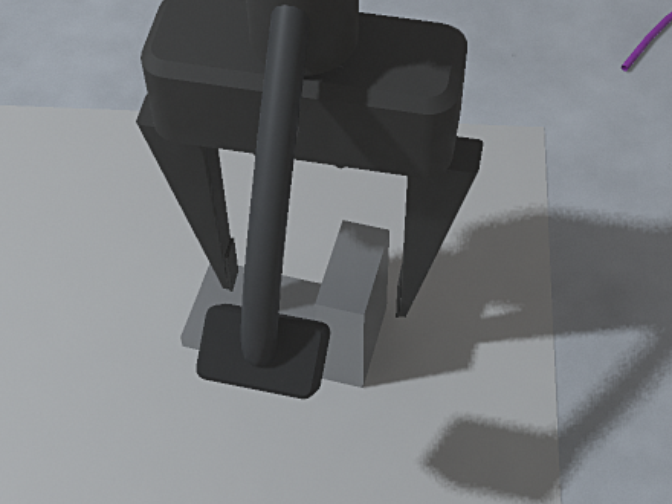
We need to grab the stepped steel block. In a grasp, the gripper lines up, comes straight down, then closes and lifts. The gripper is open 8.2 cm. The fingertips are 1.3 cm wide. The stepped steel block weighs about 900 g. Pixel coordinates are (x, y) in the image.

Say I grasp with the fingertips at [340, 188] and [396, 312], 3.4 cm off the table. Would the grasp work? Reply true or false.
false
